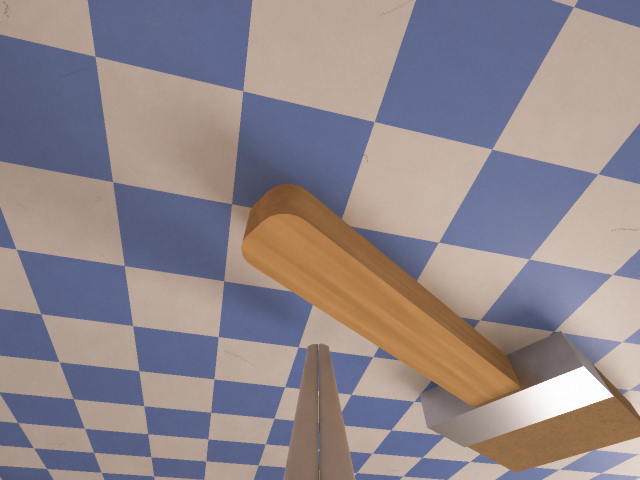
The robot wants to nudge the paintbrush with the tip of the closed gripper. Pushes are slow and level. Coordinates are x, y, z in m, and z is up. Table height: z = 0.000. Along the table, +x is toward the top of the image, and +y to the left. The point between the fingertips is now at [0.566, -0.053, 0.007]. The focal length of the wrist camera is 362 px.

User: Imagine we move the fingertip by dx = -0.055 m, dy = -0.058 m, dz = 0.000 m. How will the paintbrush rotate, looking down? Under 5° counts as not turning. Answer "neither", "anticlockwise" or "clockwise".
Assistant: anticlockwise

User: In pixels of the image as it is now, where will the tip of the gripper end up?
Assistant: [460, 428]

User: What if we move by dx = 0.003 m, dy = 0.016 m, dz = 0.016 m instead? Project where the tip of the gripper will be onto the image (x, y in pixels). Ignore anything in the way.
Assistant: [258, 396]
